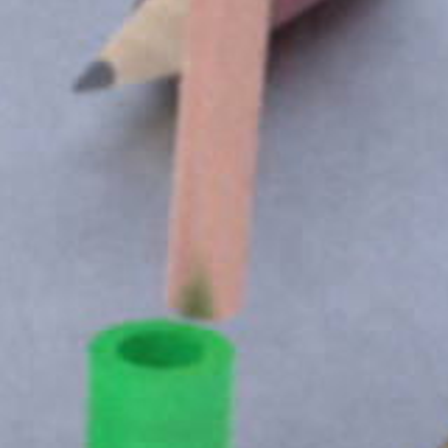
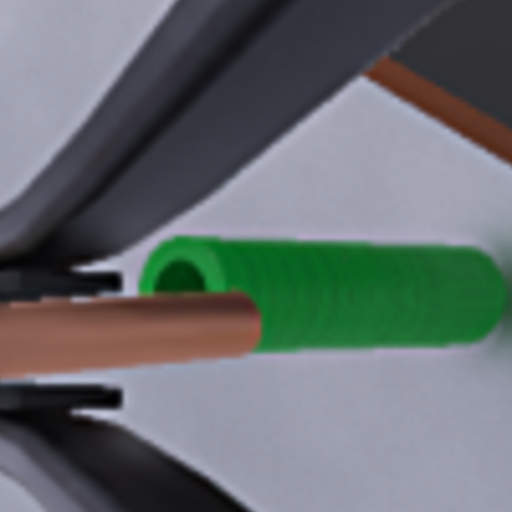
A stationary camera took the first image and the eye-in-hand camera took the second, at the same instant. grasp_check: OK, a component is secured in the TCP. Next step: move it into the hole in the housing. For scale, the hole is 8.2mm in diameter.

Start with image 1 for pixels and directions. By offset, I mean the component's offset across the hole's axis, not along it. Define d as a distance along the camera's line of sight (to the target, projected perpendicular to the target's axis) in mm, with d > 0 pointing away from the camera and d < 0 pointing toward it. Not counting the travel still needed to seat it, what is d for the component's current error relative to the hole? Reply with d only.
9
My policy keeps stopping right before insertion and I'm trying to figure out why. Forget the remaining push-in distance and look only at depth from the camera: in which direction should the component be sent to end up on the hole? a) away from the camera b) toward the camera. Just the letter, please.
b
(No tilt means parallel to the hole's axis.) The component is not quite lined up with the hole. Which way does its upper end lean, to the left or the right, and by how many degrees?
To the right, 2°
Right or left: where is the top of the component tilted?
right
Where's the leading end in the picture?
(202,309)
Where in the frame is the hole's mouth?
(160,349)
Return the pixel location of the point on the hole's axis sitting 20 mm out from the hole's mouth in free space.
(167,141)
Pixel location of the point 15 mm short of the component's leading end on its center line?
(215,159)
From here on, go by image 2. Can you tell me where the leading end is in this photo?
(240,323)
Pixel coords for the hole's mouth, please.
(179,295)
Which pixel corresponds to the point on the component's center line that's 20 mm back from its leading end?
(99,334)
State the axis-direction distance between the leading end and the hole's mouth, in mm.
0
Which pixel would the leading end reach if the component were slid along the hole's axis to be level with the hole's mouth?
(242,323)
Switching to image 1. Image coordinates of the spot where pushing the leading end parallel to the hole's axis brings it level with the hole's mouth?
(202,311)
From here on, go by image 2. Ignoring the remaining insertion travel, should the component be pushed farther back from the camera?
Yes.
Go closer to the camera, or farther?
Farther.
